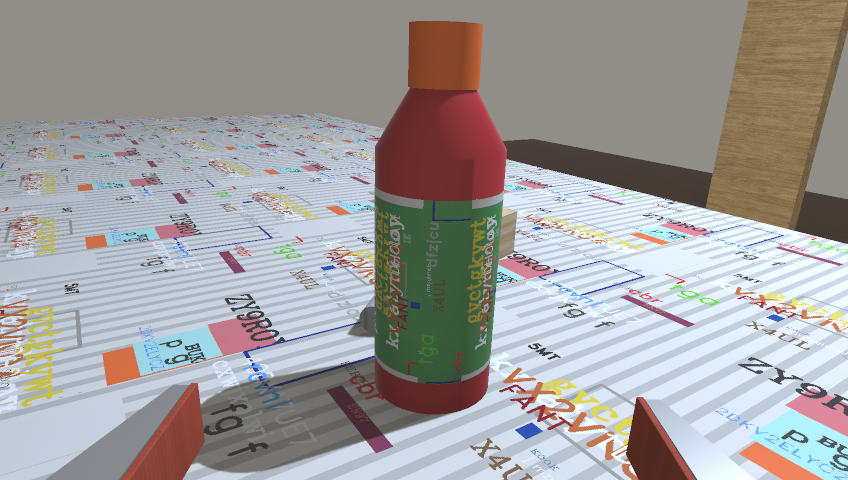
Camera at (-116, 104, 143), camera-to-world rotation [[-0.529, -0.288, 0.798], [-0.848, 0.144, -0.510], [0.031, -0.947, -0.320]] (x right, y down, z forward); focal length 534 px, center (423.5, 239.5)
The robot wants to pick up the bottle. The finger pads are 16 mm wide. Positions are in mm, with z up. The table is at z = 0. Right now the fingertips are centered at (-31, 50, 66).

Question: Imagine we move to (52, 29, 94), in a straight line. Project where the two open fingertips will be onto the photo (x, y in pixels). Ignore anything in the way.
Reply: (208, 197) and (483, 206)

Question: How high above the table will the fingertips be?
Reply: 94 mm

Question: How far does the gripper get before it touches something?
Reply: All the way

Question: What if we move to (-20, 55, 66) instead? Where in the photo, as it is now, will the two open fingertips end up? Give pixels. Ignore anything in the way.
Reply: (170, 394) and (579, 407)

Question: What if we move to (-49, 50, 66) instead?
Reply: (220, 461) and (706, 476)

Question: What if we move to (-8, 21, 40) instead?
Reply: (297, 411) and (616, 421)
